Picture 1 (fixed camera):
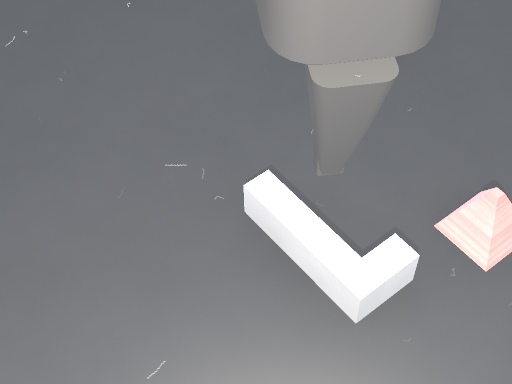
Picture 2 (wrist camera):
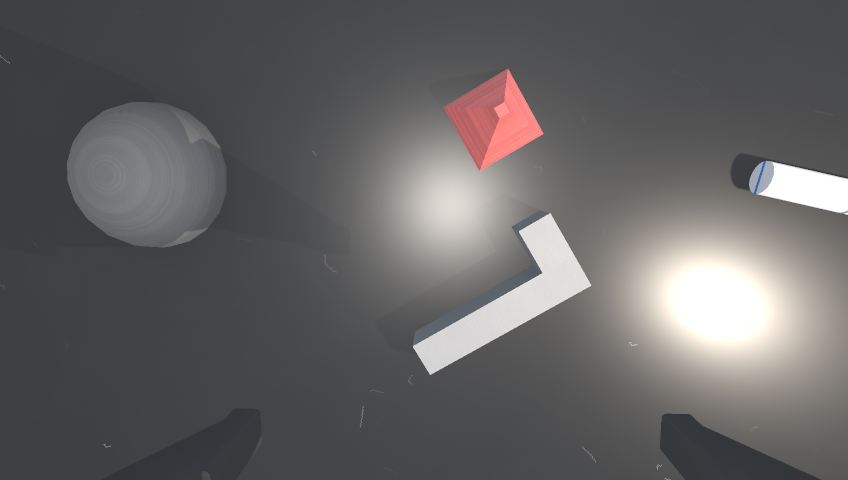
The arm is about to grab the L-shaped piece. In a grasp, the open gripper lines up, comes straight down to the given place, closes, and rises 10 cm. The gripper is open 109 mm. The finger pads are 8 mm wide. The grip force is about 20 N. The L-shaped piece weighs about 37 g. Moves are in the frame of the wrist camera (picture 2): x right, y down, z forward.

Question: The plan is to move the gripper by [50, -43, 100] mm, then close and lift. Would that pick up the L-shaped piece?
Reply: Yes.

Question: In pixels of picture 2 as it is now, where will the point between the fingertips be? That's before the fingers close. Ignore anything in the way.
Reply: [545, 258]

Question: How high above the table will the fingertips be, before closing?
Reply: 9 mm
